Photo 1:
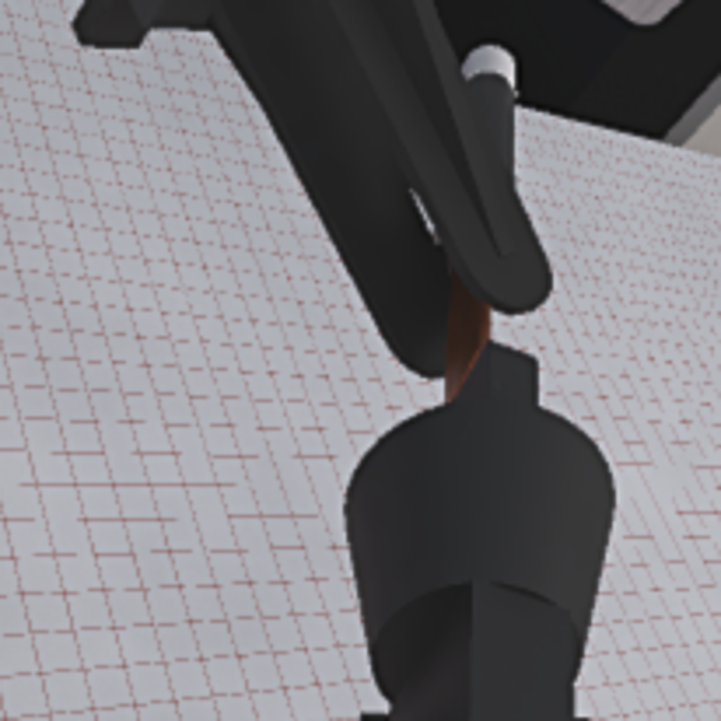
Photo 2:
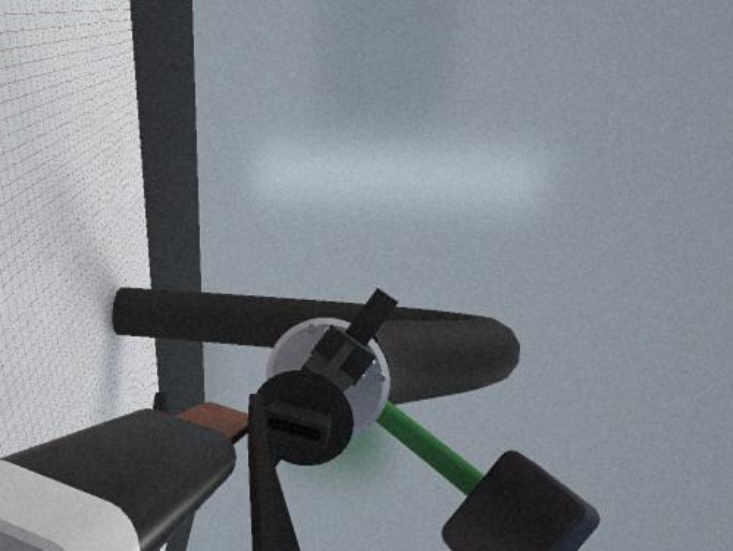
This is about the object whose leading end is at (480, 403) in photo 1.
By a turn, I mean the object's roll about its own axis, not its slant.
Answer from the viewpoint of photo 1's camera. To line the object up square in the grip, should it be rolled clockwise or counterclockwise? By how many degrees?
counterclockwise, 23 degrees
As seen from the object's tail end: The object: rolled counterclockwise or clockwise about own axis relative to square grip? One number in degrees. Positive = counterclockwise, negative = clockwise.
-23
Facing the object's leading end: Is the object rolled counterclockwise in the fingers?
yes
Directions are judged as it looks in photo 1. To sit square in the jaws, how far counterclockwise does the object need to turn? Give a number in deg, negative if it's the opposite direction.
23
